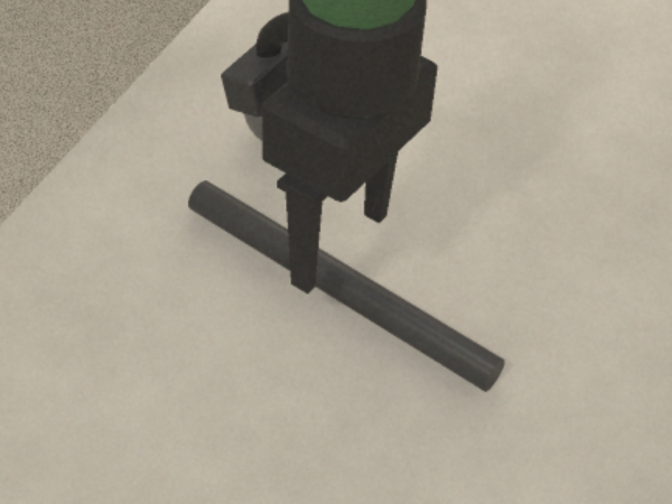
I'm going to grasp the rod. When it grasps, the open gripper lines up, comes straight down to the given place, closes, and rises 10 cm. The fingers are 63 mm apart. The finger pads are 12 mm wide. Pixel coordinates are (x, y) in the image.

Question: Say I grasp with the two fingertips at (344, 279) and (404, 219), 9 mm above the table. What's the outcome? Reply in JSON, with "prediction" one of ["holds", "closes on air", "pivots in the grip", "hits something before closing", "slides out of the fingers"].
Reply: {"prediction": "hits something before closing"}
